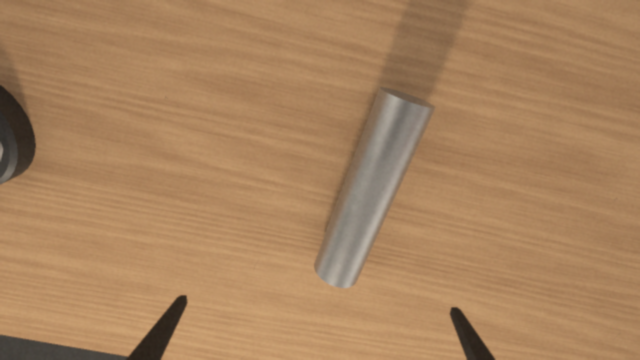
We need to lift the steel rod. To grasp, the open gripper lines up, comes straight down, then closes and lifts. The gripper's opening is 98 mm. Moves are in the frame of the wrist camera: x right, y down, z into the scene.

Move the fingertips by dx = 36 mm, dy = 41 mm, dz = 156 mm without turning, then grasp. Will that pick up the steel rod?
No

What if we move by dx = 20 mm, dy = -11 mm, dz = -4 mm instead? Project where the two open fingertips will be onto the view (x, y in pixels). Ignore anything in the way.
(237, 273) and (508, 284)

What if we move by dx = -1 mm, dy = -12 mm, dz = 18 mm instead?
(201, 256) and (431, 265)

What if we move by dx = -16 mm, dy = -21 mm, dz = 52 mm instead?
(195, 223) and (382, 231)

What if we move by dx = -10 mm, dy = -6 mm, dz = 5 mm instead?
(165, 279) and (418, 290)
